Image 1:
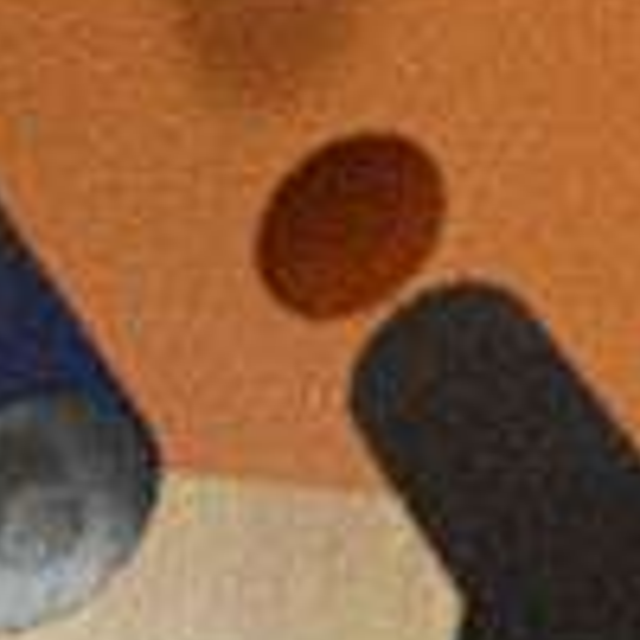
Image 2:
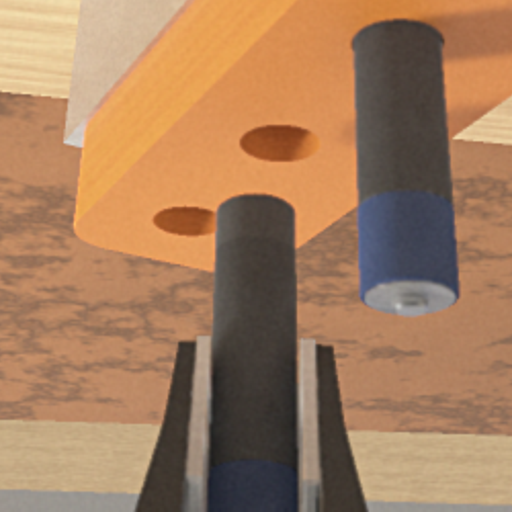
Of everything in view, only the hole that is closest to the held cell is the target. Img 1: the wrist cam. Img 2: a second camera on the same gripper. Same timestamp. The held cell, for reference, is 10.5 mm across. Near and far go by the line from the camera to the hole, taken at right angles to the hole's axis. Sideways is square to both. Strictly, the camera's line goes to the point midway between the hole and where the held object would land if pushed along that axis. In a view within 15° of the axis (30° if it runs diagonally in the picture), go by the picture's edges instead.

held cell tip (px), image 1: [443, 369]
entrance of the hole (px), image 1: [352, 226]
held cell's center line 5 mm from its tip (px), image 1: [481, 424]
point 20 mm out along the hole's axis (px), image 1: [531, 429]
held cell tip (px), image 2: [255, 211]
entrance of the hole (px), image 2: [280, 143]
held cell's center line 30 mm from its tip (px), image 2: [253, 440]
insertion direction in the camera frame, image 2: [0.03, -0.81, 0.58]
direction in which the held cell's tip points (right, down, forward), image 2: [0.01, -0.76, 0.65]
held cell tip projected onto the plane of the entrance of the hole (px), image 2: [257, 144]
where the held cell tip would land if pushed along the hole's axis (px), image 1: [361, 275]
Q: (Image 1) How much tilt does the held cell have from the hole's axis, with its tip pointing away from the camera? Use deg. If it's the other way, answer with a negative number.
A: 3.1
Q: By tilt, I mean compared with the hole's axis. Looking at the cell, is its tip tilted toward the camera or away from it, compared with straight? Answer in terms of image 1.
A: away
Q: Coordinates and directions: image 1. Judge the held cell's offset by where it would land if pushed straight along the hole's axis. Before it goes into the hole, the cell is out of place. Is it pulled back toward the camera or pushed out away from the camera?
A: Pushed out
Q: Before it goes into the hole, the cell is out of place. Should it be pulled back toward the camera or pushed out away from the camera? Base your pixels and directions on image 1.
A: Pulled back
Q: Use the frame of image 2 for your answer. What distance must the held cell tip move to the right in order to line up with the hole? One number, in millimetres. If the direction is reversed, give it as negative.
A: 3.1
